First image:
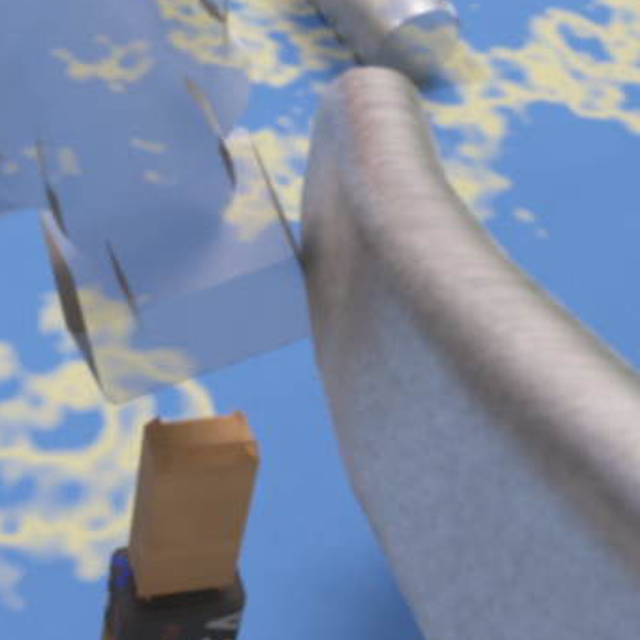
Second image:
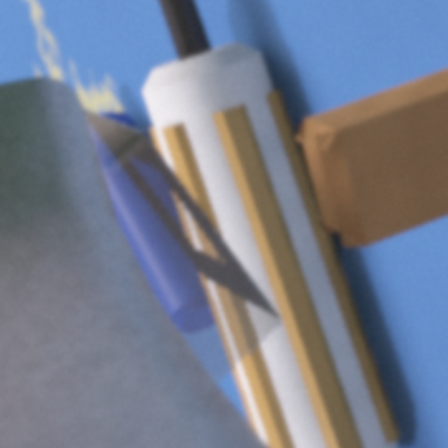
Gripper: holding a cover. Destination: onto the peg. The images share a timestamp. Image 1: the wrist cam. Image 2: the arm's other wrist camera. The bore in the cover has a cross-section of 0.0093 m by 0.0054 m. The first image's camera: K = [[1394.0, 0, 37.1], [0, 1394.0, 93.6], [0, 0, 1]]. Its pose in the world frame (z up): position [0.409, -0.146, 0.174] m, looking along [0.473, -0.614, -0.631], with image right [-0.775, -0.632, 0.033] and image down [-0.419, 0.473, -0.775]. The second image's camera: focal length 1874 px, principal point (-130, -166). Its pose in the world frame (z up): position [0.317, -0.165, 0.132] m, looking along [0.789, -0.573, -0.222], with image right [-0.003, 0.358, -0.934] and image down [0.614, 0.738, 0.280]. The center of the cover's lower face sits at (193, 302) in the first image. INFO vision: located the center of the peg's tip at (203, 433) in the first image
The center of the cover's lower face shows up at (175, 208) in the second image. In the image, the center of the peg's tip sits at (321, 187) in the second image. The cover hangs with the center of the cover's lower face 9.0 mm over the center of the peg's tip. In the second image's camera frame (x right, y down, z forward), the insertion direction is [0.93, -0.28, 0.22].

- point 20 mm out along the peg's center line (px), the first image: (231, 267)
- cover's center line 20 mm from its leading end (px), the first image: (126, 145)
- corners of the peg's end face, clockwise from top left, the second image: (292, 125), (321, 137), (350, 250), (320, 235)
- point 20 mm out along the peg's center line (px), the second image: (73, 278)
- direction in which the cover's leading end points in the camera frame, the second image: [0.77, -0.61, 0.20]
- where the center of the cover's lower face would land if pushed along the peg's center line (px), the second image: (281, 170)
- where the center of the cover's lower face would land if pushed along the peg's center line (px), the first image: (182, 372)

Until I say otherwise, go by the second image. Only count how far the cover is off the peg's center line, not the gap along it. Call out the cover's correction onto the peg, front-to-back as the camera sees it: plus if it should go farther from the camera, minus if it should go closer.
-6.2 mm

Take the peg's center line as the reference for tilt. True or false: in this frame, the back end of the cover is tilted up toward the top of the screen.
False

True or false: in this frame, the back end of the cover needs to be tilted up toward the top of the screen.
True

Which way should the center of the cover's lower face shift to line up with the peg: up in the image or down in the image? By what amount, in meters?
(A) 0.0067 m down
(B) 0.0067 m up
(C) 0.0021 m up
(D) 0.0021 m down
D

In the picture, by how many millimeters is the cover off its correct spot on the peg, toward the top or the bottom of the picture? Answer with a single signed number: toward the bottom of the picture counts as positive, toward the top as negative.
-2.1 mm

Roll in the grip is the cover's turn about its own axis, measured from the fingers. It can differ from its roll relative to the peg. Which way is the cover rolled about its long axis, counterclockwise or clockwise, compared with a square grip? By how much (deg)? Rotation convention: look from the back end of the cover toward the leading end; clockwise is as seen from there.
counterclockwise, 18 deg
